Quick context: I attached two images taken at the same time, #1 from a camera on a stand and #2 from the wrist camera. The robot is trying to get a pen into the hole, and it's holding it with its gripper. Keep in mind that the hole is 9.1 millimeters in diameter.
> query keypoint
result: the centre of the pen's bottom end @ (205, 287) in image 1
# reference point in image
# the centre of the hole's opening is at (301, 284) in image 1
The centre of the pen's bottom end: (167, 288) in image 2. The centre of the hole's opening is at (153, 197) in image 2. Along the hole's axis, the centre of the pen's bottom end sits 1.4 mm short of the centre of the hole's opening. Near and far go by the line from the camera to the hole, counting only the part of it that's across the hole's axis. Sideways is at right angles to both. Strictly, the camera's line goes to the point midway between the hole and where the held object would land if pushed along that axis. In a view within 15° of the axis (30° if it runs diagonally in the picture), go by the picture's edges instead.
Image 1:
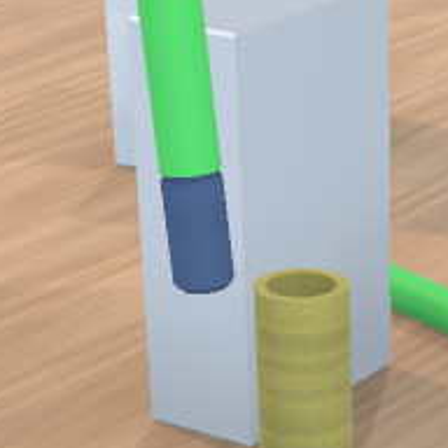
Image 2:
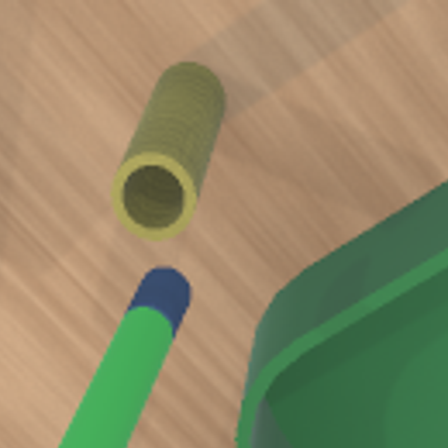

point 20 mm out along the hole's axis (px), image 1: (297, 131)
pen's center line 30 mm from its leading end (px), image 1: (175, 45)
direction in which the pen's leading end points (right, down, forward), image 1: [0.08, 0.91, 0.40]
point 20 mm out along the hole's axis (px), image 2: (135, 245)
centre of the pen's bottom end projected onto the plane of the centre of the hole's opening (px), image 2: (168, 285)
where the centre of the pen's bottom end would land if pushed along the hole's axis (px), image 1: (205, 298)
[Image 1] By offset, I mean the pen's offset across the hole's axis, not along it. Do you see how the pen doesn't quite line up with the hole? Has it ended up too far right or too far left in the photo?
It's ended up too far left.
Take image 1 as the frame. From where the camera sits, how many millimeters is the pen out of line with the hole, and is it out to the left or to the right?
12.2 mm, to the left
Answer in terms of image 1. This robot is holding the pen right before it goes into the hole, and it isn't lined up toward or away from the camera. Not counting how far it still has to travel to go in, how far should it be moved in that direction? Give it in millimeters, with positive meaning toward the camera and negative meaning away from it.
-3.9 mm
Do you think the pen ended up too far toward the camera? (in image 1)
Yes
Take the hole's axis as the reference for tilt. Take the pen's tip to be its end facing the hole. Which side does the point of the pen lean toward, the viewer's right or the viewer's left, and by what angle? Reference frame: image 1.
The viewer's right, 4°
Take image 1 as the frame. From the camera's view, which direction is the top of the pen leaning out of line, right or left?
Left
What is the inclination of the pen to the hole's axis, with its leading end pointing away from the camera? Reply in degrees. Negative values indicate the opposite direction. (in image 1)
-4
